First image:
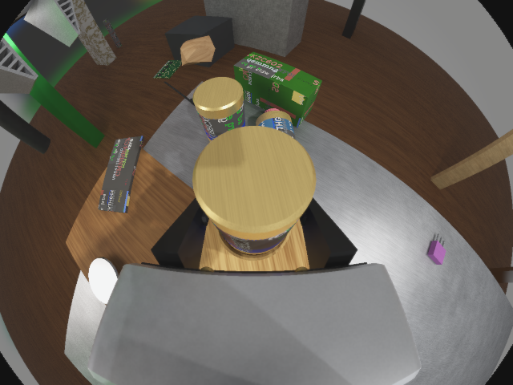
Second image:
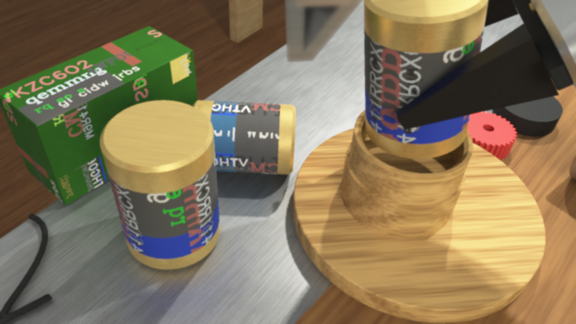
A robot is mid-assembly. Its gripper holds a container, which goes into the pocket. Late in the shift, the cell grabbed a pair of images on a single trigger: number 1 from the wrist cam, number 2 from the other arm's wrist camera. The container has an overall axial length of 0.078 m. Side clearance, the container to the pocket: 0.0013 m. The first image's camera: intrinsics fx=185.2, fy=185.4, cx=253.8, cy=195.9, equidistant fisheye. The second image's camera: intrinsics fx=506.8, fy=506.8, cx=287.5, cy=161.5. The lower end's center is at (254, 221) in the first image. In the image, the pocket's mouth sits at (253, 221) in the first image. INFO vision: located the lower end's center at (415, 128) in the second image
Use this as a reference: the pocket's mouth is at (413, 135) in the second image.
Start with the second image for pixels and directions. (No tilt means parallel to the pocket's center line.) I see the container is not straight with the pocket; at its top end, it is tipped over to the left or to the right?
It is tipped to the left.
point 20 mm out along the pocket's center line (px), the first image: (253, 218)
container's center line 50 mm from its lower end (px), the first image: (254, 195)
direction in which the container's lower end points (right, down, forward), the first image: [0.00, 0.41, 0.91]
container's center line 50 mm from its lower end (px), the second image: (421, 47)
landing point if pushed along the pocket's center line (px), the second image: (413, 134)
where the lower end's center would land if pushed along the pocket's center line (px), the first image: (254, 221)

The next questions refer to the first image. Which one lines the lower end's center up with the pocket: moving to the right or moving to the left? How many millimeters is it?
left, 0.8 mm
